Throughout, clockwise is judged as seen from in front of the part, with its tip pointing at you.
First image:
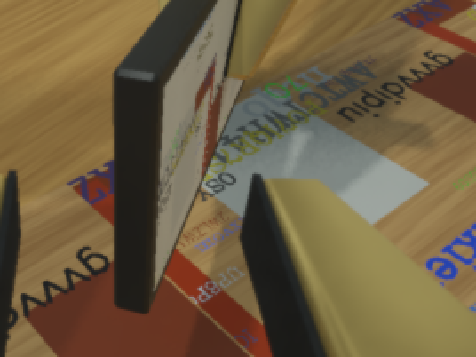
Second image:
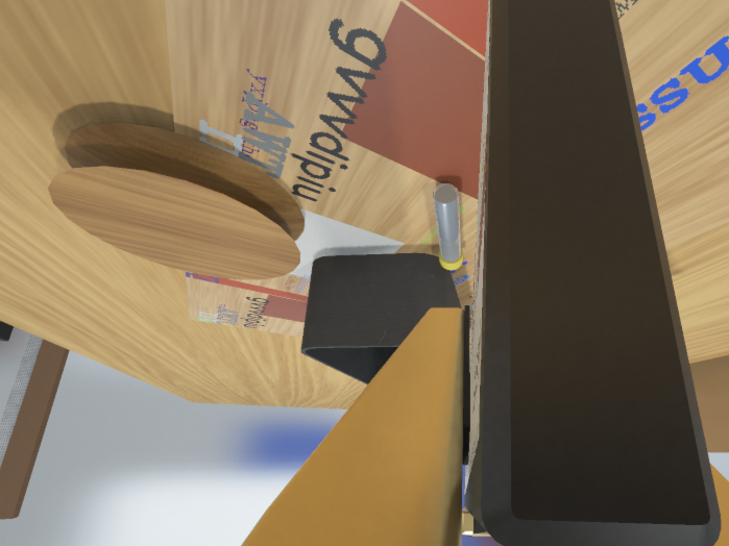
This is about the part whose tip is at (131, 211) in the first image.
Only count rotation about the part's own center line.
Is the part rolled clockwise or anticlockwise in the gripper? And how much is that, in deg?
Anticlockwise, 2 degrees
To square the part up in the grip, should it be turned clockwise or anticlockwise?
Clockwise
